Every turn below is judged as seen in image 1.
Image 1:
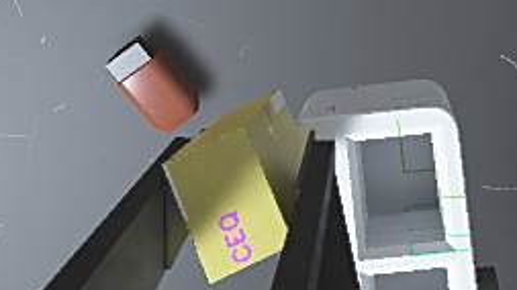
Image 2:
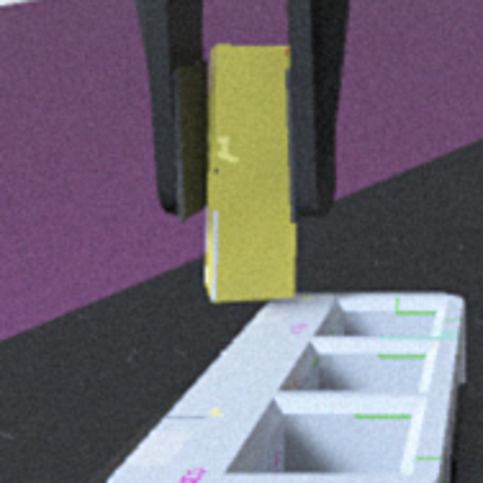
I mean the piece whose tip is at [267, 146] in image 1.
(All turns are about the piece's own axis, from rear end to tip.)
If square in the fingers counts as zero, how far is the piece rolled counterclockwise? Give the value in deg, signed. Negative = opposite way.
25.4
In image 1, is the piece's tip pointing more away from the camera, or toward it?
away
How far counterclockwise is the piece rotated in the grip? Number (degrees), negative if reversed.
25.4
